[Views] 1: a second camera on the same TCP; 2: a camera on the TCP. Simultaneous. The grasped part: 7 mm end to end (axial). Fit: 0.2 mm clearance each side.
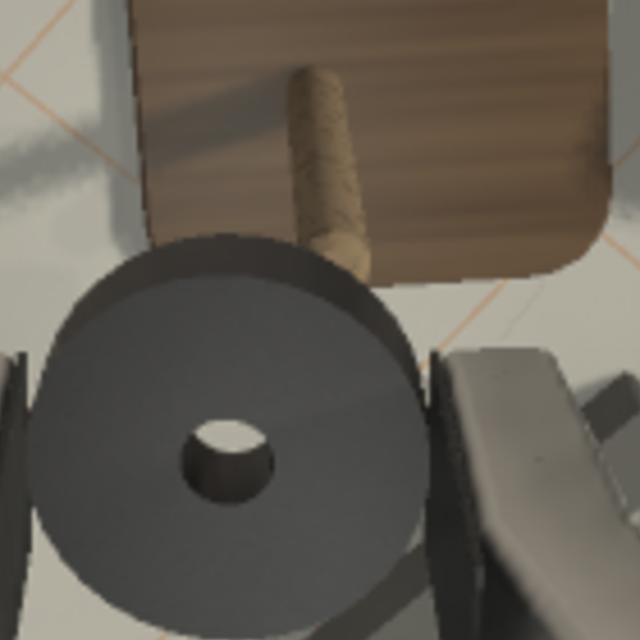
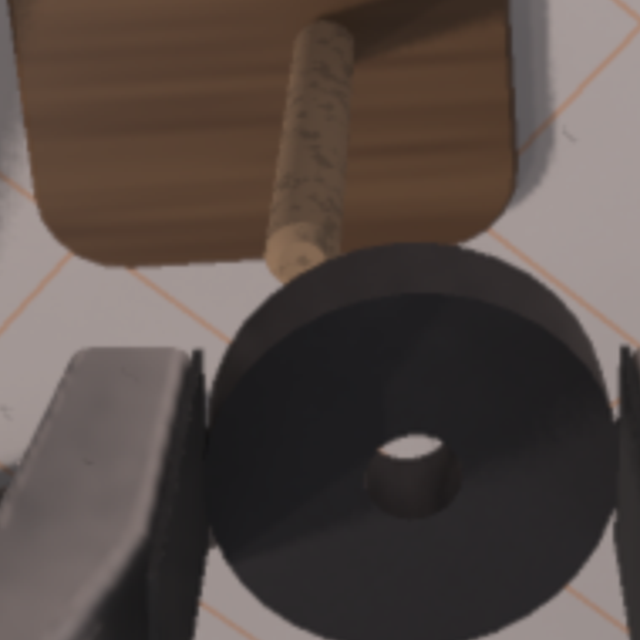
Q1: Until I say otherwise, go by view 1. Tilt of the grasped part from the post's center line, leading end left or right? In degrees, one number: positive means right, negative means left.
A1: 3
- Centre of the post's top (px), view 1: (335, 271)
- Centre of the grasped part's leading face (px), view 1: (232, 411)
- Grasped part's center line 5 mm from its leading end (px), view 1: (228, 445)
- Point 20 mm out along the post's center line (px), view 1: (349, 382)
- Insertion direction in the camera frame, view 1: [-0.03, -0.23, 0.97]
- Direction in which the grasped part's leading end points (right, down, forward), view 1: [0.03, -0.23, 0.97]
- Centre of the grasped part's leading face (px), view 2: (408, 418)
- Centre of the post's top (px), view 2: (301, 263)
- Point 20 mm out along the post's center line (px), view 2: (287, 396)
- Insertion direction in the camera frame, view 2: [-0.03, -0.30, 0.95]
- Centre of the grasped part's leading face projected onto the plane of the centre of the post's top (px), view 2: (408, 258)
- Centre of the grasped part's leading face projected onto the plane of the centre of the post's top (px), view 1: (232, 276)

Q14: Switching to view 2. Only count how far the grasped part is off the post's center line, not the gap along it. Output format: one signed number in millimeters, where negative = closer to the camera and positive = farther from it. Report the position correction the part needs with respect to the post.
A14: 1.0
